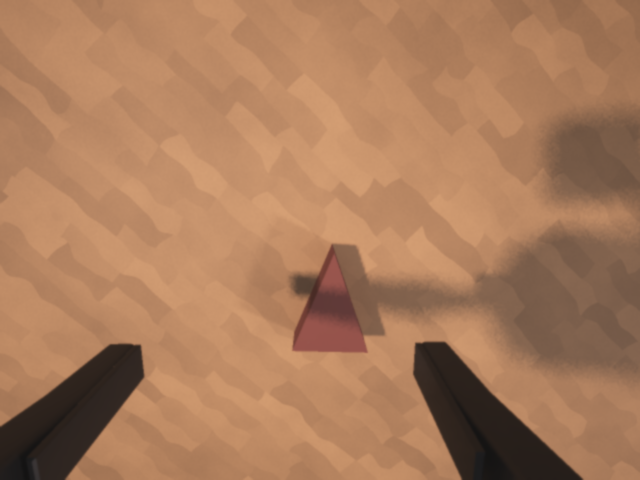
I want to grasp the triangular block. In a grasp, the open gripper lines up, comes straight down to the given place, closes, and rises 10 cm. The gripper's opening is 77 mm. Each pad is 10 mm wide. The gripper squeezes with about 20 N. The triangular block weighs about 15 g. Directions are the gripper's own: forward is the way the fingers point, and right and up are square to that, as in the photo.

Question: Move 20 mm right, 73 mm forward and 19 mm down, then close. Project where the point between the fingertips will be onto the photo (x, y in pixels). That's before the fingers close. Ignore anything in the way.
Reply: [333, 315]

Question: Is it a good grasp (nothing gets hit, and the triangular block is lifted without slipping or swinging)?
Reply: Yes
